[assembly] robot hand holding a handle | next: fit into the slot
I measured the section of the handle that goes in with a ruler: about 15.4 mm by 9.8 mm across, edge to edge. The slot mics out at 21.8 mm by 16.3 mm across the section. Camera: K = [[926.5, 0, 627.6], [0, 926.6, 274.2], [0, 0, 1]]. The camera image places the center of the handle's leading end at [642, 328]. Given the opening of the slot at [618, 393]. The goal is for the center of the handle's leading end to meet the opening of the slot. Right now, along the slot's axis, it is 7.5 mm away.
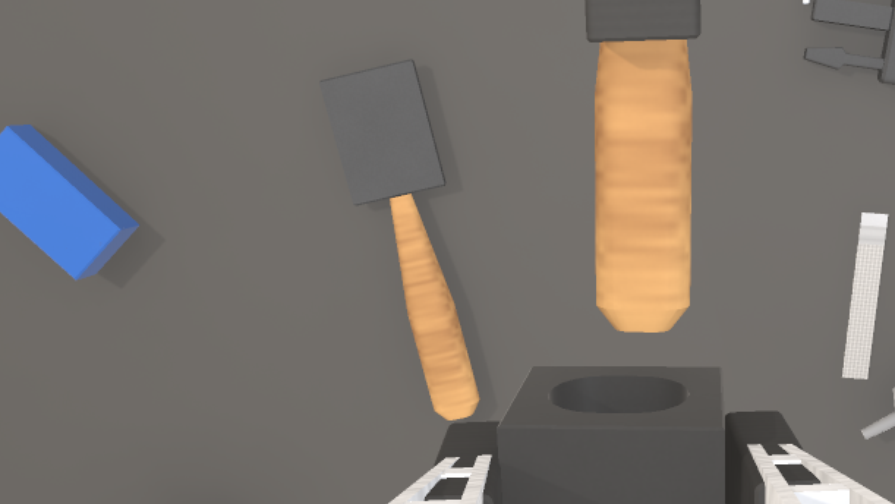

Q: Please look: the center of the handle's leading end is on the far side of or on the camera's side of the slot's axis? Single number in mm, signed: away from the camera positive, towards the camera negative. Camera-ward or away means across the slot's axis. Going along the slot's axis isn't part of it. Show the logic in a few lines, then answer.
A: Leading end at [642, 328], slot at [618, 393]
Gap along the axis ≈ 7.5 mm
Pushed straight in, it lands at [643, 371]
Its miss has a component of 21.0 px away from the camera
Scale that way ≈ 2.11 px/mm
Offset = 21.0 / 2.11 = 10.0 mm
So: 10.0
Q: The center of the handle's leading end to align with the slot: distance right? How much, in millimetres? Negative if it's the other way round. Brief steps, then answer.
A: Leading end at [642, 328], slot at [618, 393]
Gap along the axis ≈ 7.5 mm
Pushed straight in, it lands at [643, 371]
Its miss has a component of 25.6 px right
Scale that way ≈ 6.23 px/mm
Offset = 25.6 / 6.23 = 4.1 mm
So: -4.1
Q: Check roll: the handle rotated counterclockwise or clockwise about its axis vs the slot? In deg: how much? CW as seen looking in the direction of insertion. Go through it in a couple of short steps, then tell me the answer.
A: Across its leading end, its midline runs from [614, 327] to [670, 328]
Matched to the slot, that would run from [614, 327] to [670, 328]
So it's rolled about 0°
So: 0°
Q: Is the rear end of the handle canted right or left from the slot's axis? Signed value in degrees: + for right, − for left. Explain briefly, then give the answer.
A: Leading end at [642, 328]
30 mm back along its center line: [643, 143]
If it were straight, that would be at [639, 144]
The difference has a component of 4.2 px right
At about 6.34 px/mm, that's 4.2 / 6.34 = 0.7 mm
Its rear end leans asin(0.7 / 30) = 1° that way, so its leading end points left
So: 1
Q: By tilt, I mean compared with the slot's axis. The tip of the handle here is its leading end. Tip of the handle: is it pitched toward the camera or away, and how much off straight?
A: Toward, 4°
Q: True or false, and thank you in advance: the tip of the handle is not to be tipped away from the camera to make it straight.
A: False
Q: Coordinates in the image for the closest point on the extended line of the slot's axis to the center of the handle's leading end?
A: [617, 347]
